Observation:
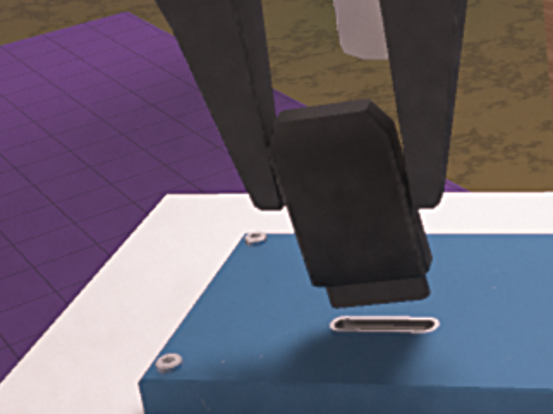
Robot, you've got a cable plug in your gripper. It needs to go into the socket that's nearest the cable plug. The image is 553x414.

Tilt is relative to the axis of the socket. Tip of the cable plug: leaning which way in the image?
Right

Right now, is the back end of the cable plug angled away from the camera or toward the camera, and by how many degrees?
Toward the camera, 2.4 degrees
